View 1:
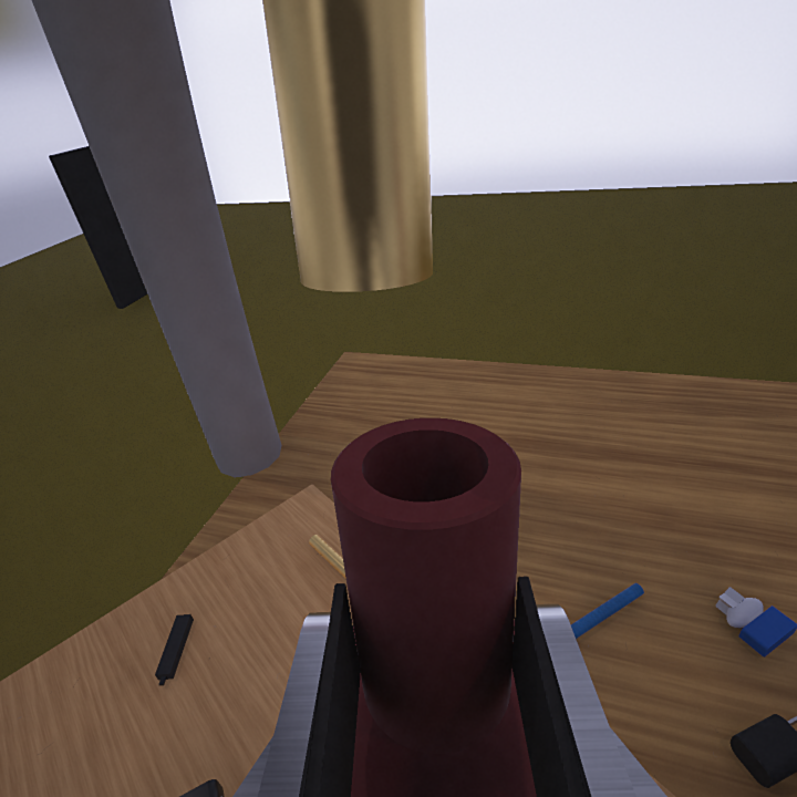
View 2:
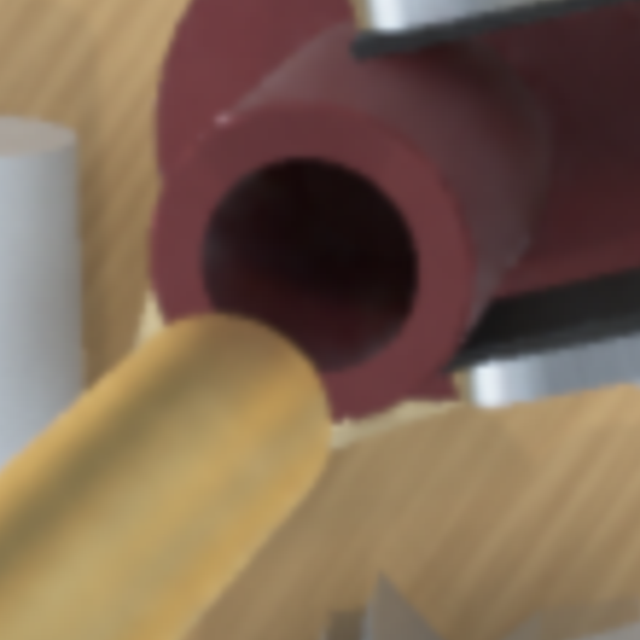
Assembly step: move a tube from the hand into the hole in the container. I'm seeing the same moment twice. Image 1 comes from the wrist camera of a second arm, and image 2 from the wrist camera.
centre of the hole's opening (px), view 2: (310, 266)
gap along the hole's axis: 17.2 mm
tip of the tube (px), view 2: (223, 421)
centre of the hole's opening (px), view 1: (424, 462)
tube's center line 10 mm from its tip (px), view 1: (356, 141)
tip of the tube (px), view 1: (367, 275)
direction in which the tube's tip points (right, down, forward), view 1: [0.06, 0.90, 0.43]
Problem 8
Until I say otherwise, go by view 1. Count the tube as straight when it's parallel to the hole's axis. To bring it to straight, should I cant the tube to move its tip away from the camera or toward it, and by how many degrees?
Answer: Tip away from the camera, 2°
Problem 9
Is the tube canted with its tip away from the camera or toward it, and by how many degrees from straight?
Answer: Tip toward the camera, 2°
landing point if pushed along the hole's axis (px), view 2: (286, 345)
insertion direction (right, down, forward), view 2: [0.01, -0.33, 0.94]
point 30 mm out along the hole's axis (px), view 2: (195, 397)
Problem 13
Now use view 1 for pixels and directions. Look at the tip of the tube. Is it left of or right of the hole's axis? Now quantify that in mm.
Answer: 3.8 mm left
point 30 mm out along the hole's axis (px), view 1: (404, 90)
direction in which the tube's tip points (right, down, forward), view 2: [0.05, -0.33, 0.94]
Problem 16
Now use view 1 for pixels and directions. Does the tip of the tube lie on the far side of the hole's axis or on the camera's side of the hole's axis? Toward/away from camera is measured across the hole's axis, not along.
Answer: far side
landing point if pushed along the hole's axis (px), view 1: (383, 449)
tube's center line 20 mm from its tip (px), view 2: (121, 523)
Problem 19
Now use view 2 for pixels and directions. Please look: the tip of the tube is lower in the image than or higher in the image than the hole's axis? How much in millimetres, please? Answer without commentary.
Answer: 4.4 mm lower
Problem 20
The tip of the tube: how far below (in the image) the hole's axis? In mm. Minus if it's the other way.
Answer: 4.4
